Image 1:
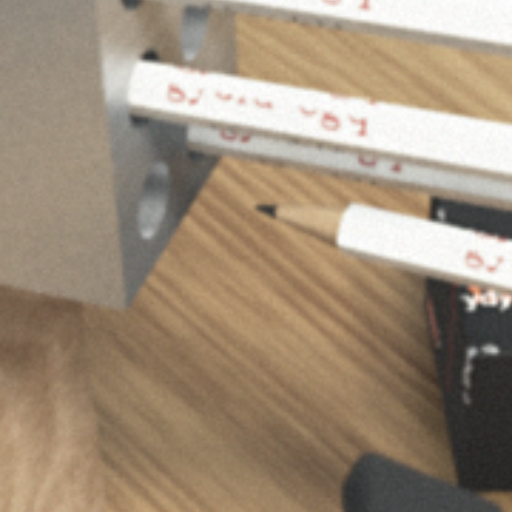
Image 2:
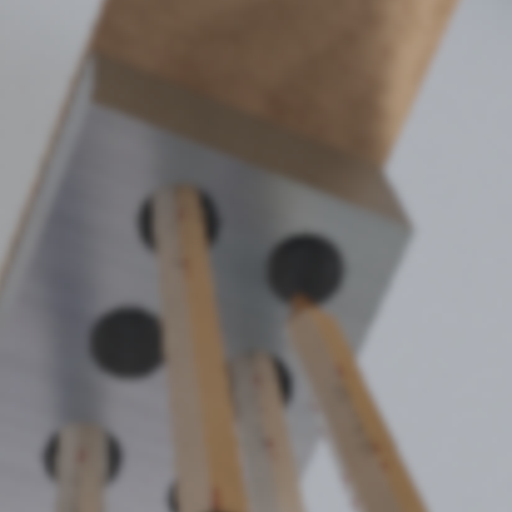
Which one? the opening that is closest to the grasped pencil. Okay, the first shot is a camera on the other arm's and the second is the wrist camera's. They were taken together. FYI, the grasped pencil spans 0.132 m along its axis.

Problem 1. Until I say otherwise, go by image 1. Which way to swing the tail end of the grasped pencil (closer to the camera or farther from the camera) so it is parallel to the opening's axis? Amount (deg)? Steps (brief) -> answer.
If it were straight, the grasped pencil would be seen about 74° from end-on
It's seen about 71° from end-on
Its tail end leans 74 - 71 = 3° closer to the camera, so its leading end points farther from the camera
Final answer: 3° farther
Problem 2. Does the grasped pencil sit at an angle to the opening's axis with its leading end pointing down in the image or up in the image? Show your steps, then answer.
Leading end at x=255, y=206
30 mm back along its center line: x=464, y=257
If it were straight, that would be at x=468, y=248
The difference has a component of 9.7 px down in the image
At about 7.53 px/mm, that's 9.7 / 7.53 = 1.3 mm
Its tail end leans asin(1.3 / 30) = 2° that way, so its leading end points up in the image
Final answer: Up
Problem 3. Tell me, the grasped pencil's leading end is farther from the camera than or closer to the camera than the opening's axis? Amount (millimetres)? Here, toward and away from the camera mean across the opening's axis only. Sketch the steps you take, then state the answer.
Image 1: leading end at x=255, y=206, opening at x=153, y=199
Image 2: leading end at x=294, y=295, opening at x=305, y=270
Let g be the gap along the axis, d the offset away from image 1's camera, and s the offset downward in image 1
s ≈ -1.7 mm
In image 1 it looks 14.0 mm out along the axis: 0.94 g + 0.34 d = 14.0
In image 2 it looks 2.5 mm out along the axis: 0.33 g - 0.92 d - 0.18 s = 2.5
Solving: g = 13.9 mm, d = 2.6 mm
Final answer: 2.6 mm farther
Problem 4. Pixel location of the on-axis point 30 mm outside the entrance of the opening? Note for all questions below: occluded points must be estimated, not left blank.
x=361, y=240
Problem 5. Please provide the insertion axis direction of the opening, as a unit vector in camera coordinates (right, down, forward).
[-0.95, -0.19, 0.26]
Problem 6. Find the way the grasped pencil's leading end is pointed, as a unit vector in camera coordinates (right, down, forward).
[-0.93, -0.22, 0.31]
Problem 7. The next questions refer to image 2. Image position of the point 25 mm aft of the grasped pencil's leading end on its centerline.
x=328, y=371
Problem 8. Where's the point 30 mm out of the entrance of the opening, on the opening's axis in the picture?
x=330, y=351
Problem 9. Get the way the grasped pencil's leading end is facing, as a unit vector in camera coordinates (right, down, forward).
[-0.23, -0.43, 0.87]
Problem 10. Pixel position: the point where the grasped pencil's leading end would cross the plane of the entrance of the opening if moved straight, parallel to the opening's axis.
x=285, y=260
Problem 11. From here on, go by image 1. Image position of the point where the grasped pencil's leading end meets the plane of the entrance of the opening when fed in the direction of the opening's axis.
x=162, y=188
